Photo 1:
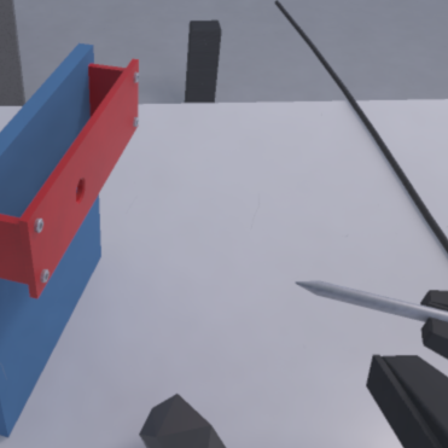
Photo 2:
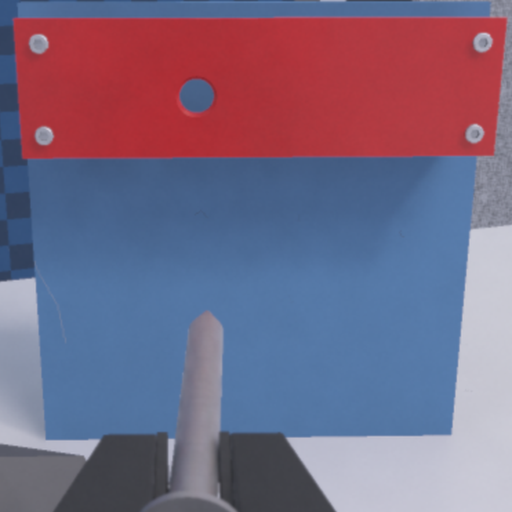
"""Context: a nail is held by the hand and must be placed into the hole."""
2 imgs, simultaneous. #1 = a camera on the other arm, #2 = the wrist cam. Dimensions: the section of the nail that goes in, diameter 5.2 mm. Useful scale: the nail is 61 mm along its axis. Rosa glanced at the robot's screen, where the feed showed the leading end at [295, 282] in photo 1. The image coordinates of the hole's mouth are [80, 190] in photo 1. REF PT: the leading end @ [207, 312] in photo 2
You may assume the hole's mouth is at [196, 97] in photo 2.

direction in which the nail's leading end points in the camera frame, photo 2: [0.03, -0.32, 0.95]
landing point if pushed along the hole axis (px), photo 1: [84, 238]
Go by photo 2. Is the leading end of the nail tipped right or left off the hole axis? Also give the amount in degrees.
right, 3°
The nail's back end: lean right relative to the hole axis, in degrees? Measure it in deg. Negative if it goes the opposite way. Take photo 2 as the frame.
-3
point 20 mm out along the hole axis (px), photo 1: [134, 200]
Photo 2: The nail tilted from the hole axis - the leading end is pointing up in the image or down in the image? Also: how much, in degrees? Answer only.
0°
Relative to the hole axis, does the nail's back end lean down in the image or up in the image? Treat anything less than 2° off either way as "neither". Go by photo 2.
neither
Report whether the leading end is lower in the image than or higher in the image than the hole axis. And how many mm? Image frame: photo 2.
lower, 23 mm
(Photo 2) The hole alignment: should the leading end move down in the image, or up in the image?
up
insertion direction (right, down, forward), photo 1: [-0.95, -0.19, 0.26]
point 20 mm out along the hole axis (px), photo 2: [197, 109]
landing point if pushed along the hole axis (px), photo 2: [201, 194]
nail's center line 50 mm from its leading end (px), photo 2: [193, 486]
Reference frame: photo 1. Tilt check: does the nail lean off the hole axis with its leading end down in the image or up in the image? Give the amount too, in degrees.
up, 2°
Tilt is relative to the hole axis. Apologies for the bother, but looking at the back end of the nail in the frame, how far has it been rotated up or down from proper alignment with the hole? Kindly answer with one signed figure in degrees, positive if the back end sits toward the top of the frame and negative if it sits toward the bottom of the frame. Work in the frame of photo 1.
-2°
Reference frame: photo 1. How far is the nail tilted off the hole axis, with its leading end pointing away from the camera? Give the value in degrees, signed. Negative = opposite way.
2
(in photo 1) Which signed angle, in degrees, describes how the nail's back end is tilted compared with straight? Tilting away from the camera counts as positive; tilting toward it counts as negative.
-2°
